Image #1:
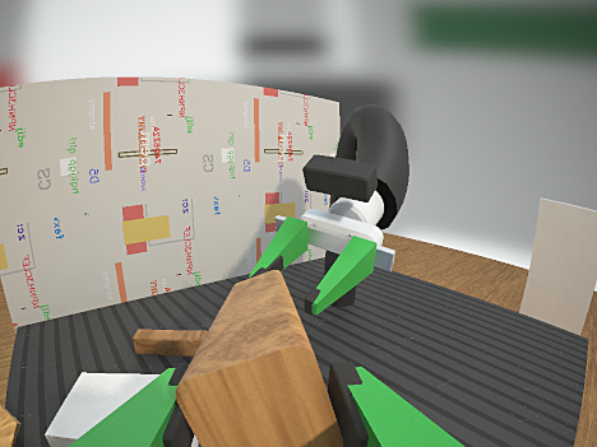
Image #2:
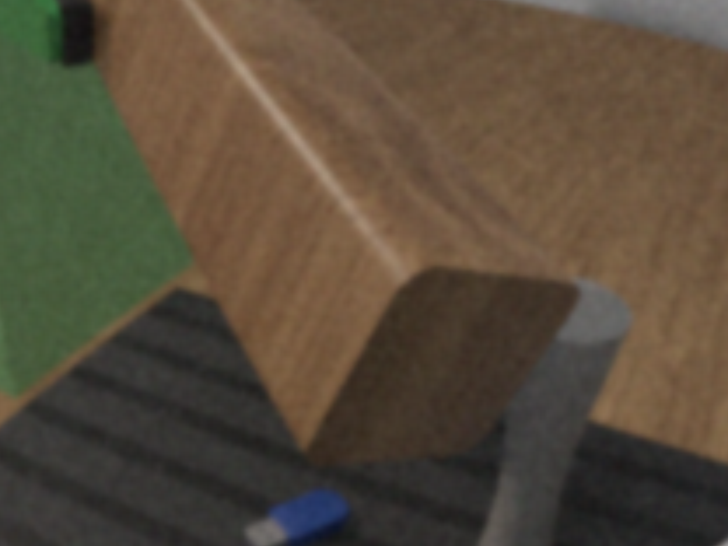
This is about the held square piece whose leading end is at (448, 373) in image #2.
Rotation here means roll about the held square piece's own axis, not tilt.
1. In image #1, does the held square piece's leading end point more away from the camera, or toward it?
Away
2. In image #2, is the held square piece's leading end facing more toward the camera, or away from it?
Toward
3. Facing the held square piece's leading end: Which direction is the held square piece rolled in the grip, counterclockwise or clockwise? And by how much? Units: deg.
20 degrees clockwise
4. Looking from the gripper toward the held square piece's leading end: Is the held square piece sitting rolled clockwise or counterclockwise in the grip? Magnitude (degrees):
20 degrees counterclockwise
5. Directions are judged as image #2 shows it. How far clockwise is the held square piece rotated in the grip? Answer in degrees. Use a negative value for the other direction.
20
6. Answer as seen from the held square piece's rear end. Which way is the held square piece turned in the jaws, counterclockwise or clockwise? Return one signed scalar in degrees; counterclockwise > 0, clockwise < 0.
20
